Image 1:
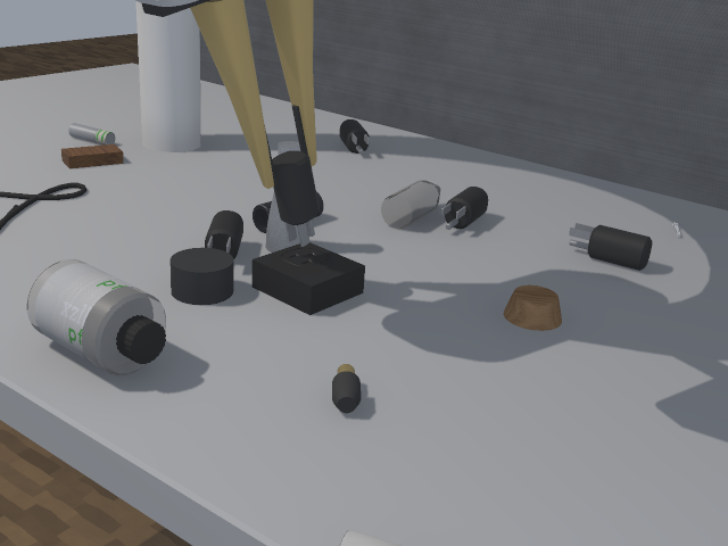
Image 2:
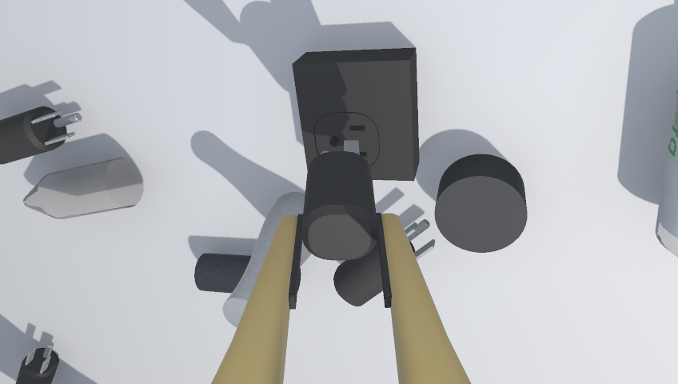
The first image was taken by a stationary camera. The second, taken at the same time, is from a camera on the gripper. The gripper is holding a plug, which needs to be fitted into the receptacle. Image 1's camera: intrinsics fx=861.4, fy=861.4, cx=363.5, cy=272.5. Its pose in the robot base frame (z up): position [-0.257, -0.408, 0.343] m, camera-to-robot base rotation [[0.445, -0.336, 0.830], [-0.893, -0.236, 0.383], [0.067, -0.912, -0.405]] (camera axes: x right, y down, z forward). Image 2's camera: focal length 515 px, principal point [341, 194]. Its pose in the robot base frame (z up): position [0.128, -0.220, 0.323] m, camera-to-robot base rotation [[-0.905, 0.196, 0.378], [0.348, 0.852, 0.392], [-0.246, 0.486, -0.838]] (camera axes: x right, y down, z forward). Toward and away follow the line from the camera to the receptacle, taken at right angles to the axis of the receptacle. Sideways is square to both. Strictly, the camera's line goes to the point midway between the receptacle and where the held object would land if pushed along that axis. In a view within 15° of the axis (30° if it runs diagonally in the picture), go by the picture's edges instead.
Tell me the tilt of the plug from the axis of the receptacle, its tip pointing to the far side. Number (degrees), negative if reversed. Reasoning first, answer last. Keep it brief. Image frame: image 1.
If it were straight, the plug would be seen about 68° from end-on
It's seen about 61° from end-on
Its rear end leans 68 - 61 = 7° to the near side, so its tip points to the far side
Answer: +7
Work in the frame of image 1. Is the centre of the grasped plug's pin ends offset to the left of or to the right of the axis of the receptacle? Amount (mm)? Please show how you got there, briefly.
Tip at [305, 239], receptacle at [305, 256]
Gap along the axis ≈ 12.6 mm
Pushed straight in, it lands at [304, 256]
Its miss has a component of 0.7 px left
Scale that way ≈ 1.49 px/mm
Offset = 0.7 / 1.49 = 0.5 mm
Answer: Left, 0.5 mm
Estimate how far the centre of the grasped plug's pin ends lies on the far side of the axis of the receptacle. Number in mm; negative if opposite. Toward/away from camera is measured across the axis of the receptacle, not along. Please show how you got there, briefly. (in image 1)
Image 1: tip at [305, 239], receptacle at [305, 256]
Image 2: tip at [339, 155], receptacle at [346, 141]
Let g be the gap along the axis, d the offset away from image 1's camera, and s the offset to the right in image 1
s ≈ -0.5 mm
In image 1 it looks 11.9 mm out along the axis: 0.92 g + 0.39 d = 11.9
In image 2 it looks 6.6 mm out along the axis: 0.46 g + 0.87 d - 0.19 s = 6.6
Solving: g = 12.6 mm, d = 0.8 mm
Answer: +0.8
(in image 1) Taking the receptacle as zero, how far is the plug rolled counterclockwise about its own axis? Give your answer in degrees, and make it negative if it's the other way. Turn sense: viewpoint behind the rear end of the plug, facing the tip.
-5
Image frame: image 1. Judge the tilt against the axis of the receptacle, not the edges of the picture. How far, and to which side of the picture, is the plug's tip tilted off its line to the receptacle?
12° to the right
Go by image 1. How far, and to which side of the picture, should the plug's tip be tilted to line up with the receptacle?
12° to the left
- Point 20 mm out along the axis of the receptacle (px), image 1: [306, 229]
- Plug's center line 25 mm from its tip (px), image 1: [298, 206]
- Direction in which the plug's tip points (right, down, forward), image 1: [0.14, 0.84, 0.53]
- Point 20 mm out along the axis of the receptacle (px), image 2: [335, 160]
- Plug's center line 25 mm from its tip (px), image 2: [339, 184]
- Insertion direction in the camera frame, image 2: [0.25, -0.49, 0.84]
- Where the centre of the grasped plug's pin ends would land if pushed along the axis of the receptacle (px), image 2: [346, 143]
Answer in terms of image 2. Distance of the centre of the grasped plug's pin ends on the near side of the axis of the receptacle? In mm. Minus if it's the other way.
-0.9
